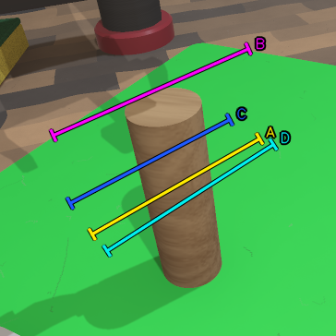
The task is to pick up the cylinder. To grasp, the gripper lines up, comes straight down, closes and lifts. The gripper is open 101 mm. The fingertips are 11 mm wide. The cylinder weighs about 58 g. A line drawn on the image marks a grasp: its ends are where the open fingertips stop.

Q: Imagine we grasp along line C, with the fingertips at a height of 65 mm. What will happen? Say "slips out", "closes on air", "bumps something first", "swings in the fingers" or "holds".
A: slips out
